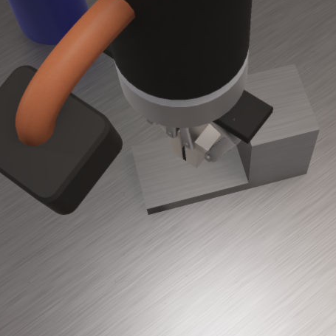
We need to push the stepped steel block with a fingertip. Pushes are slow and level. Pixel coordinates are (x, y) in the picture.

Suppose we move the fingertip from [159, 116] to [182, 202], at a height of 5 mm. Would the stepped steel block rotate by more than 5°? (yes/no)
yes
